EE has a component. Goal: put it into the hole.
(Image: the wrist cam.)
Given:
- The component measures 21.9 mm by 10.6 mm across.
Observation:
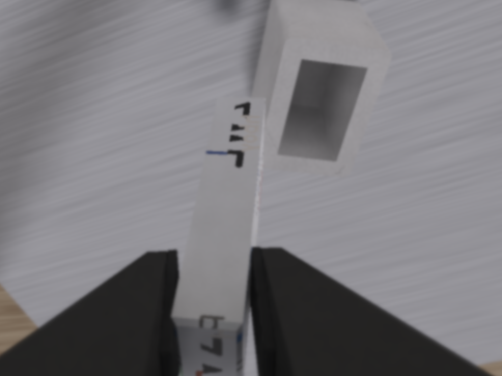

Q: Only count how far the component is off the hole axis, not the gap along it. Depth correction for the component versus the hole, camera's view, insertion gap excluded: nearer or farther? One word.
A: farther
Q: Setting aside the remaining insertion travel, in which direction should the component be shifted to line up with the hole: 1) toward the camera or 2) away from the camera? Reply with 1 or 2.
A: 2
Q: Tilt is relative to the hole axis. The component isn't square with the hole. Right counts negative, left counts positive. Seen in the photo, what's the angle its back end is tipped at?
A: 8.4°
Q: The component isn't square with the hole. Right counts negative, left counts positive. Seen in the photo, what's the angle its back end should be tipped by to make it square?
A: -8.4°
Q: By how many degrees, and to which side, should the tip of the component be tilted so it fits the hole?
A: 8.4° to the left
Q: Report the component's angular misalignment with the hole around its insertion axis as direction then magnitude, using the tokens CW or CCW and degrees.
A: CCW 9.7
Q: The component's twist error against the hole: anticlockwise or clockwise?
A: The twist error is anticlockwise.
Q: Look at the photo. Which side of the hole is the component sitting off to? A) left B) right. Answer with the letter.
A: A
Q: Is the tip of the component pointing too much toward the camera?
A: Yes
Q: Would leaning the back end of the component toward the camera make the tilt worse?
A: No
